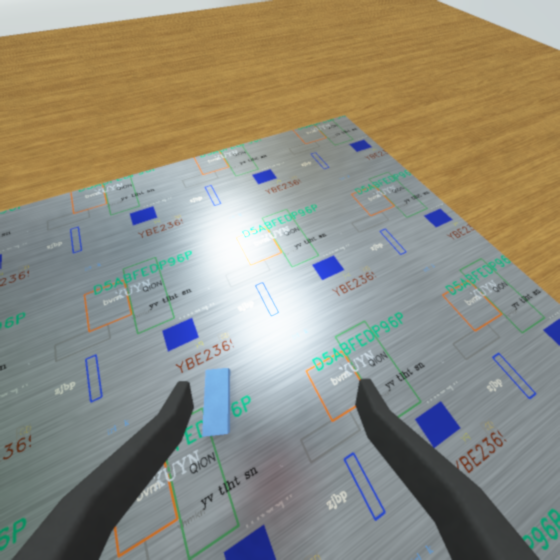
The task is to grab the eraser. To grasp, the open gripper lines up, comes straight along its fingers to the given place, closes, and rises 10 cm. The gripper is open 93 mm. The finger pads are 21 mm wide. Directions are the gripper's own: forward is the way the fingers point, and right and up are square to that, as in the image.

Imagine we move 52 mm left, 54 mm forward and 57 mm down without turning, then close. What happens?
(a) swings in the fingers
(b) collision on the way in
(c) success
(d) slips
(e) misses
c

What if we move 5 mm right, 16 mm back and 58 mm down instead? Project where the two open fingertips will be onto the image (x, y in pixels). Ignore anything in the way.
(205, 491) and (362, 487)

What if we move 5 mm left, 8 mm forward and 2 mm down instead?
(188, 385) and (344, 383)
